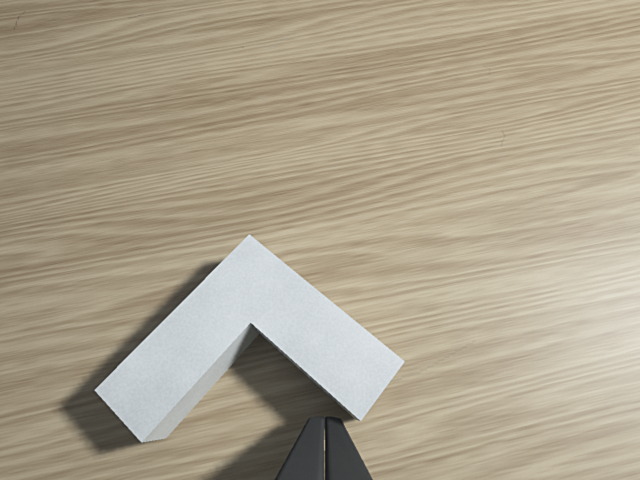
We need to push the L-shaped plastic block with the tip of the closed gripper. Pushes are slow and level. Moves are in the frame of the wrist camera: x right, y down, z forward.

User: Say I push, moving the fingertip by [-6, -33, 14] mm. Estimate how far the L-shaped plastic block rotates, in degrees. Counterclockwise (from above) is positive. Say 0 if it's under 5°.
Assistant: 26

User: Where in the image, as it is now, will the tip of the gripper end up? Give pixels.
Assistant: [308, 319]

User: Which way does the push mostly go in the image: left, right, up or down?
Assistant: up

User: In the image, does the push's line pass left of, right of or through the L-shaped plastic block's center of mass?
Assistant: Right of it

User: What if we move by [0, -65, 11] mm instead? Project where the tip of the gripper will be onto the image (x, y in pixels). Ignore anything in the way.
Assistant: [324, 235]
